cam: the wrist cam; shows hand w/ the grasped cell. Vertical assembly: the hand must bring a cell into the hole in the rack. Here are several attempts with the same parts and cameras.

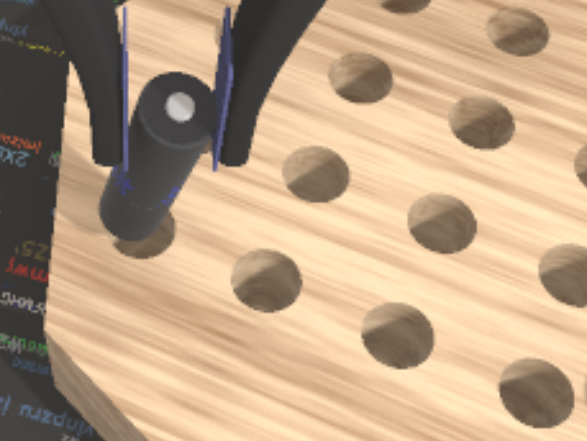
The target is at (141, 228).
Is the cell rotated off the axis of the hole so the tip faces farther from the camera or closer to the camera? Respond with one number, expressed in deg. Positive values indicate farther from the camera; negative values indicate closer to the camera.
10

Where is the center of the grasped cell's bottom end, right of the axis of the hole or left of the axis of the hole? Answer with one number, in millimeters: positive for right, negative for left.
-2

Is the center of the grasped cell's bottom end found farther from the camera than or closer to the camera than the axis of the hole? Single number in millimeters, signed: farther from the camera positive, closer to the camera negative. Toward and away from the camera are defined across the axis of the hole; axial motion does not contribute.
-2
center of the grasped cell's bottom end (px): (130, 210)

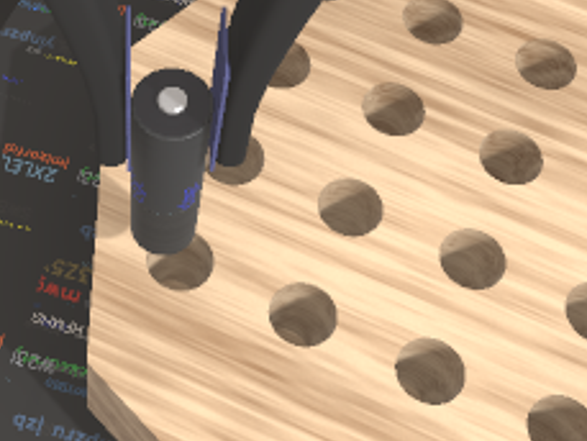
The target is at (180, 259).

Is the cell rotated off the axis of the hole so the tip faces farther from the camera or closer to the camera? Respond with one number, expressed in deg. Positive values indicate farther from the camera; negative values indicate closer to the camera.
2

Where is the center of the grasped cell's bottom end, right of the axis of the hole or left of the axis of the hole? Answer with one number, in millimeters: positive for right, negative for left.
-5
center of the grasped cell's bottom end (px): (163, 226)

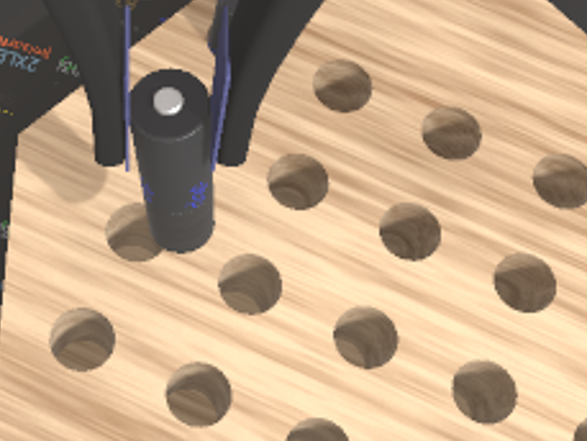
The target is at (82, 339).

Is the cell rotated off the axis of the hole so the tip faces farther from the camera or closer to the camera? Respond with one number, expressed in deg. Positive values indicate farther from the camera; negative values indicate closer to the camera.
-1

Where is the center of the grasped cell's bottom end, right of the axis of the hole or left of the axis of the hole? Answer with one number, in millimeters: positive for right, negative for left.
20

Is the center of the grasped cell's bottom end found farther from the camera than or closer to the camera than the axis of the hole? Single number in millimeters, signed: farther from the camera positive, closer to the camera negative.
20
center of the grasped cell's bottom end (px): (181, 223)

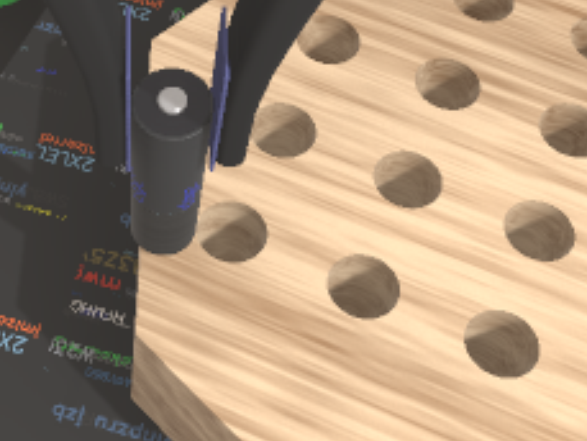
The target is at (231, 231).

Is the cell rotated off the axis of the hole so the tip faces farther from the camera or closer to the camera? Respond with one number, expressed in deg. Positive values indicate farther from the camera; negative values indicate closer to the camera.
7

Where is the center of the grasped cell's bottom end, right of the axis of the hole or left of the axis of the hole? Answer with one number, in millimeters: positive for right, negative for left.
-15

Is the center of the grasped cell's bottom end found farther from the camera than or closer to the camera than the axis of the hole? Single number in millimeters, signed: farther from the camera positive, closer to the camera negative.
-3
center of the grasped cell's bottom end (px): (163, 226)

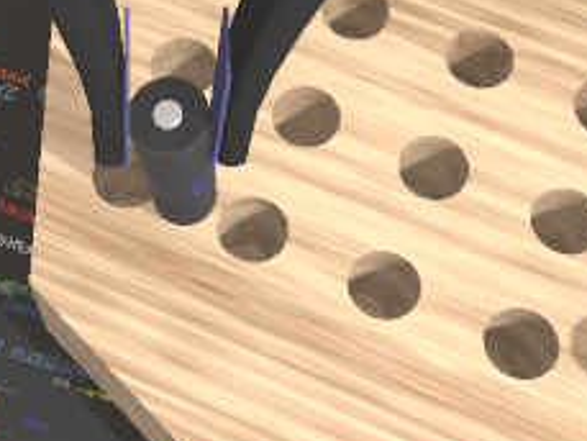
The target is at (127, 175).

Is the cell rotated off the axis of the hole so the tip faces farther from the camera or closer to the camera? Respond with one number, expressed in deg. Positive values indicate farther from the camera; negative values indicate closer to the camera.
9

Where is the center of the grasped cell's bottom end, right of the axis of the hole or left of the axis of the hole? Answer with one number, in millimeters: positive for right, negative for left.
13

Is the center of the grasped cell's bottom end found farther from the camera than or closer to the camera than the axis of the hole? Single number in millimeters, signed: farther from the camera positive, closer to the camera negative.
-7
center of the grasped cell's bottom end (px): (184, 194)

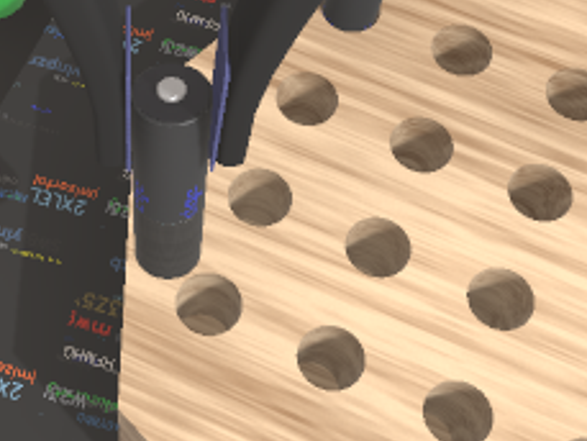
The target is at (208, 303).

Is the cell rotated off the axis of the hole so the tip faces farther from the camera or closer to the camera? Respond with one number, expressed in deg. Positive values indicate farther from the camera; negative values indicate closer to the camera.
-10

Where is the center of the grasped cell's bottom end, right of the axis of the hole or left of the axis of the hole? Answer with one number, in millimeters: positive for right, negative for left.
-11

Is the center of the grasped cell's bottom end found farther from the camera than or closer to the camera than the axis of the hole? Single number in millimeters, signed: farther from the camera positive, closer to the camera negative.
2
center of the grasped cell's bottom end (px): (167, 251)

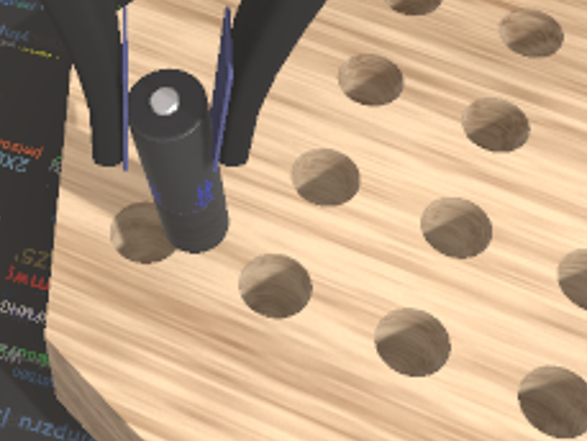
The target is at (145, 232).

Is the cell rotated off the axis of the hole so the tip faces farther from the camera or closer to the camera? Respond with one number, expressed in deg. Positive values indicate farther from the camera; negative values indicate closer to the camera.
7

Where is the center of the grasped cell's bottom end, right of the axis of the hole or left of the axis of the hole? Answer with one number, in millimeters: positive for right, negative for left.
11
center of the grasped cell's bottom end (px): (196, 223)

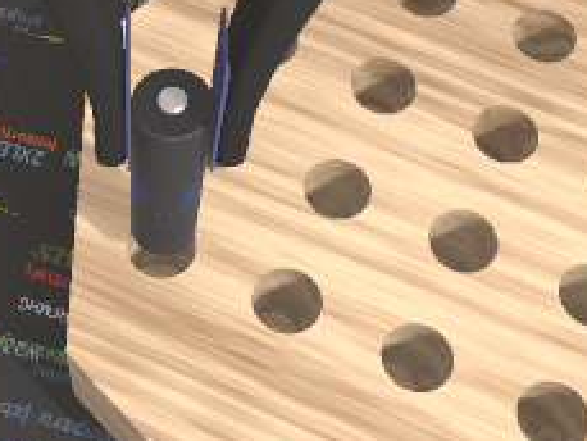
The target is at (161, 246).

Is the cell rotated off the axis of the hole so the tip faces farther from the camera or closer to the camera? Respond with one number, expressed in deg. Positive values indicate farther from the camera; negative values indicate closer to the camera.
0

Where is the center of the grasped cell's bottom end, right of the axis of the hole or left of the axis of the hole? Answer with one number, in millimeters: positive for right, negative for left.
0

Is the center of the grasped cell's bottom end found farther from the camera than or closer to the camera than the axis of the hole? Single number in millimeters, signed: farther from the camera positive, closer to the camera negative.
0
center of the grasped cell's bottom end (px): (163, 226)
